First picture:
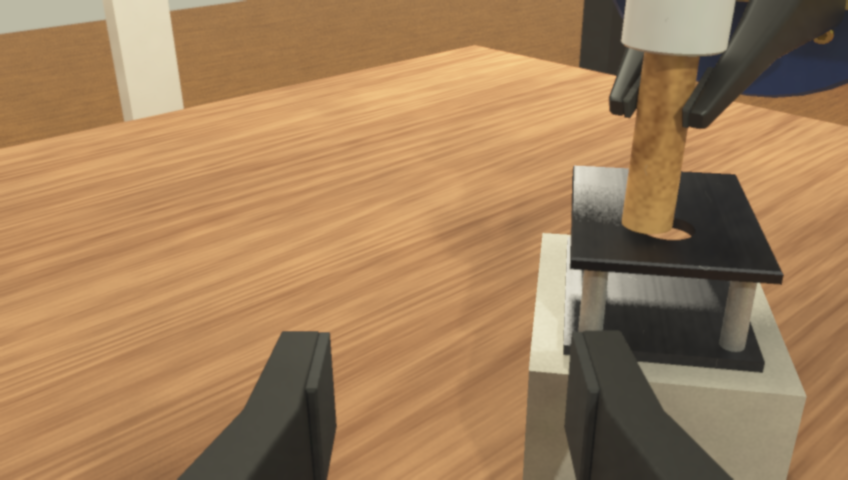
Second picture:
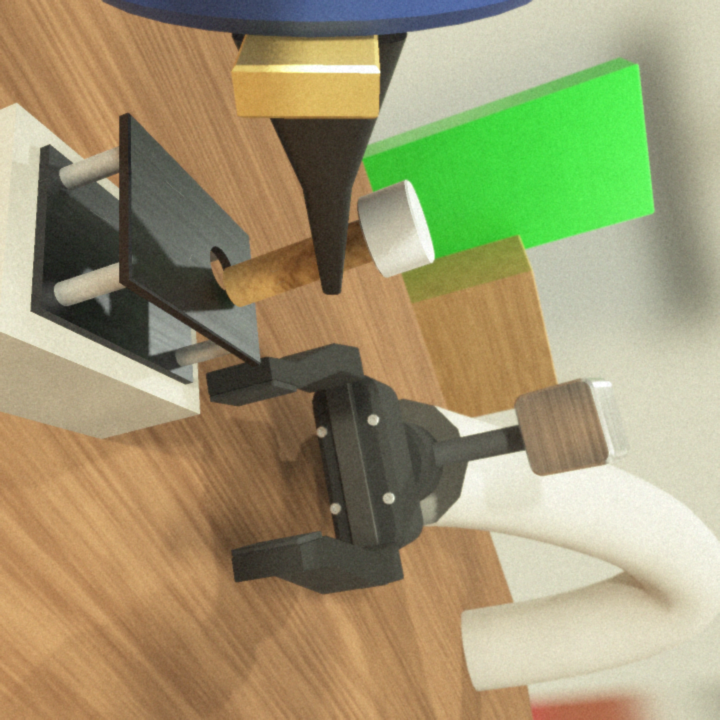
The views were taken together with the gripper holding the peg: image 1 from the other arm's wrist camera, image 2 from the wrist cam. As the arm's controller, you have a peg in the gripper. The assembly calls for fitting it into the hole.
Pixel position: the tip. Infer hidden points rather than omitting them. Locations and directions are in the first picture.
[646, 224]

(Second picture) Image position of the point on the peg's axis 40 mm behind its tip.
[385, 233]

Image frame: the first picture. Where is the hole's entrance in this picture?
[666, 227]

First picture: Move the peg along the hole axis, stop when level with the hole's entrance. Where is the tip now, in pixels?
[645, 231]

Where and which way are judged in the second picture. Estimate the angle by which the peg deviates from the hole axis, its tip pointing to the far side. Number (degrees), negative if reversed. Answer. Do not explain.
0.9

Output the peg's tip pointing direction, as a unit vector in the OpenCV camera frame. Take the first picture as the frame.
[-0.02, 0.91, 0.41]

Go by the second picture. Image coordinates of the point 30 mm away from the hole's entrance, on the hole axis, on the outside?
[334, 233]

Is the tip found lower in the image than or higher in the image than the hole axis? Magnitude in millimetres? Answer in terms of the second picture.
Lower, 5.1 mm

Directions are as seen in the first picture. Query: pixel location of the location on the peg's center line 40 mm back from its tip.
[675, 29]

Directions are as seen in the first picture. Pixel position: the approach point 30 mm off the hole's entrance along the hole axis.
[685, 88]

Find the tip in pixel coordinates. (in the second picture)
[234, 287]

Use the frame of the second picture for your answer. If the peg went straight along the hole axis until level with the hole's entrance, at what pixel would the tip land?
[228, 289]

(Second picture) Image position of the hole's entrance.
[222, 269]
